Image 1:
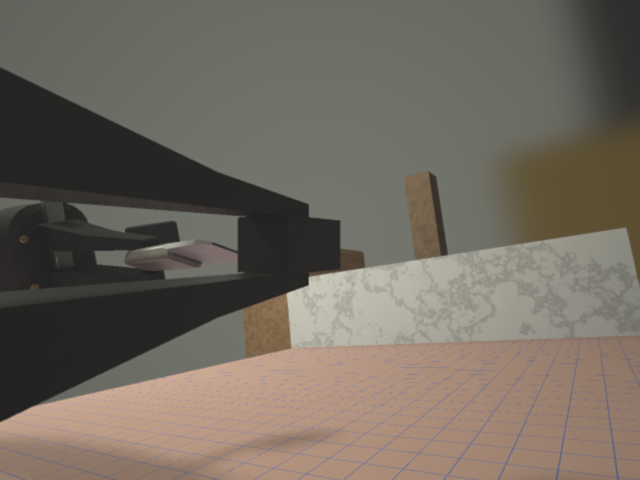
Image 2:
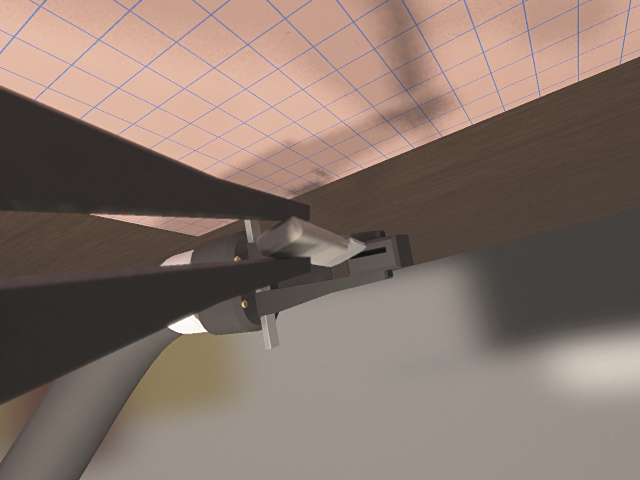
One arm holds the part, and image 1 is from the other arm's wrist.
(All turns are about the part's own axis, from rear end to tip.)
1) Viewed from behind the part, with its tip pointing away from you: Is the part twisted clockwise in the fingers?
No
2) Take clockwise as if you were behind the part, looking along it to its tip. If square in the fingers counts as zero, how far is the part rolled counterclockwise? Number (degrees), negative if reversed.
+29
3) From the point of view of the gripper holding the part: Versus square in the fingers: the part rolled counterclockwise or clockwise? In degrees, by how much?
29 deg counterclockwise
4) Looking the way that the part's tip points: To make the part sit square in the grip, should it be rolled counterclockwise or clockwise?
Clockwise
